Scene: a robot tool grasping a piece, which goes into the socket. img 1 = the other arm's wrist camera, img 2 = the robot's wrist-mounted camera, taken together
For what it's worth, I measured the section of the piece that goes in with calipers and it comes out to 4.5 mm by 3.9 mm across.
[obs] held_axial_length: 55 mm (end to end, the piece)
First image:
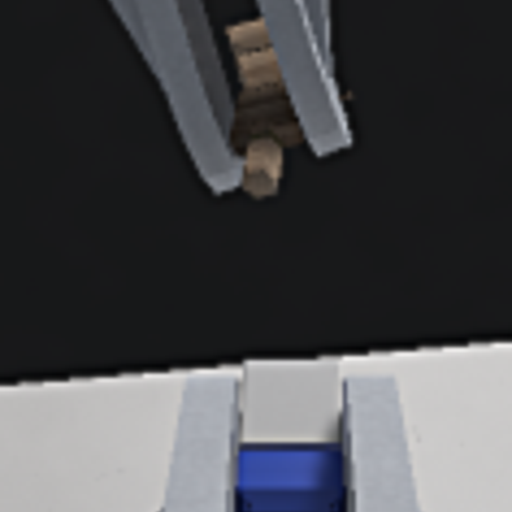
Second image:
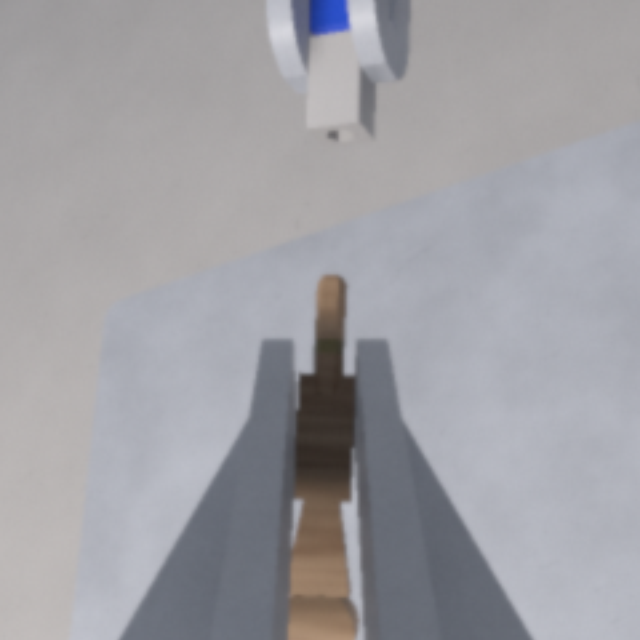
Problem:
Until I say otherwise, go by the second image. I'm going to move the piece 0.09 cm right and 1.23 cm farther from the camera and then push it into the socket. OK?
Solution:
No. Turn the piece 15° counterclockwise, as seen from its tail end. Then make that move, and slide it straight in.
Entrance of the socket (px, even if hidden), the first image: (290,398)
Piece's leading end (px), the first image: (259,183)
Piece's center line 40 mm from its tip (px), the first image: (275,78)
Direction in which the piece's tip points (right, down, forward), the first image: [-0.03, 0.53, -0.85]
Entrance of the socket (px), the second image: (341,135)
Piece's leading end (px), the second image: (332,276)
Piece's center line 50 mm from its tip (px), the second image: (316,624)
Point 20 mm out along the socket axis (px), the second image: (339,256)
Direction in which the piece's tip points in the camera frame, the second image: [0.04, -1.00, 0.07]
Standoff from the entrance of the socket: 2.64 cm
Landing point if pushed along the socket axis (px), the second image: (335,102)
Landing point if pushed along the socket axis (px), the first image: (254,285)
